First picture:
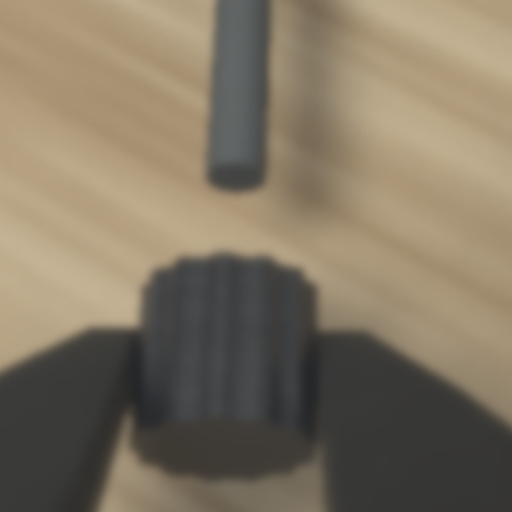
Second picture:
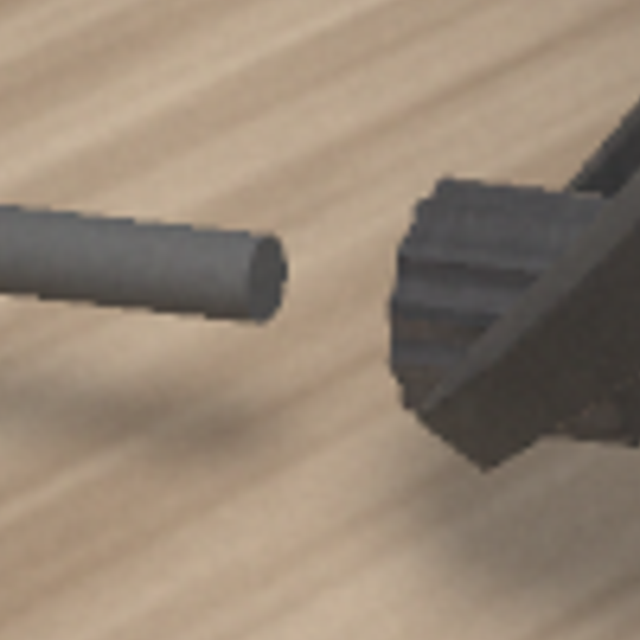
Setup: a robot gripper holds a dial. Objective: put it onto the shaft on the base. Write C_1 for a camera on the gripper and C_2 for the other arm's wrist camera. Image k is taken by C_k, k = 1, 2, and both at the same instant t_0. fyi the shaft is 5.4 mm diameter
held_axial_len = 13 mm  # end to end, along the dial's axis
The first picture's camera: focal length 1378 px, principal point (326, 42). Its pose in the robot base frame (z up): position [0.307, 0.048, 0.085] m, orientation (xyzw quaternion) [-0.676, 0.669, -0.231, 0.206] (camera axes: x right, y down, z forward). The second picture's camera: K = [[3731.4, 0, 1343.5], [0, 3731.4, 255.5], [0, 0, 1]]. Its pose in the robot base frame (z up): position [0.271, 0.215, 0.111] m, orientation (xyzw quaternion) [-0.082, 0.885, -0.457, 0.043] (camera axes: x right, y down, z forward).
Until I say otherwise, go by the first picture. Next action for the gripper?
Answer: It's lined up and straight, so push it straight on.
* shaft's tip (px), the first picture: (235, 178)
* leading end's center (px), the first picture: (230, 292)
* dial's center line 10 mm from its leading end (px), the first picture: (225, 411)
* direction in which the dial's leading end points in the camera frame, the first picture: [0.00, -0.81, 0.59]
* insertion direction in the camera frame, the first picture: [0.00, -0.81, 0.59]
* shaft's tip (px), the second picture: (266, 279)
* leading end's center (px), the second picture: (437, 299)
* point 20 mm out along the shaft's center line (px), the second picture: (591, 316)
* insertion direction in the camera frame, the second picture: [-0.98, -0.11, 0.15]
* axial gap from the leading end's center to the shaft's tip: 0.0106 m
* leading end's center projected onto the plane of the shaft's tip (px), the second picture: (266, 279)
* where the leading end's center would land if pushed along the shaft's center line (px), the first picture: (235, 178)
